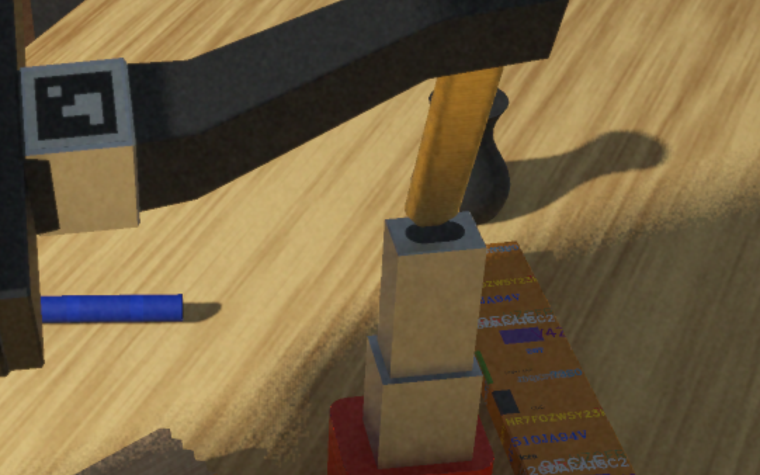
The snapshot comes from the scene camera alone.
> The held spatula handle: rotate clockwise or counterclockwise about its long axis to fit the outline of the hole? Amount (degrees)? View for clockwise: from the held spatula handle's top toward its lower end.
0°

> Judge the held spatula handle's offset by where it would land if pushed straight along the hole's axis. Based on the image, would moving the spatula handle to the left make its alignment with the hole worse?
Yes

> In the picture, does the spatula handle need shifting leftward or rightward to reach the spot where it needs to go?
It needs shifting rightward.

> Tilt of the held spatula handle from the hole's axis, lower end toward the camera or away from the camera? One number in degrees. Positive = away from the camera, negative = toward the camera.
21

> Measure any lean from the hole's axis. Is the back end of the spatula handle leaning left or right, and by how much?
Right, 6°

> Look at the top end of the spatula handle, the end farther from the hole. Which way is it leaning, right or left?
Right

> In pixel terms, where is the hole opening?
[434, 232]

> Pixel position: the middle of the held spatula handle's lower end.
[429, 218]

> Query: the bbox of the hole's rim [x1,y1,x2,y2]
[405, 220, 465, 243]

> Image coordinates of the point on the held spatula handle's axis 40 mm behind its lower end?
[461, 104]

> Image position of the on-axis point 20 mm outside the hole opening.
[441, 155]

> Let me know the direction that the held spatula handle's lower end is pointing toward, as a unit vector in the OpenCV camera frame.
[0.06, 0.49, 0.87]

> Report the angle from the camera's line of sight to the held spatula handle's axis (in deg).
35°

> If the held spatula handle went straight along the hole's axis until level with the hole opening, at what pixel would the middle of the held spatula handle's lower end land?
[427, 232]

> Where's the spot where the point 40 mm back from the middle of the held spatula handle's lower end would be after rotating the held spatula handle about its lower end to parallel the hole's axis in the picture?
[443, 54]

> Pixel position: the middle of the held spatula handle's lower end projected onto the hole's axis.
[436, 218]
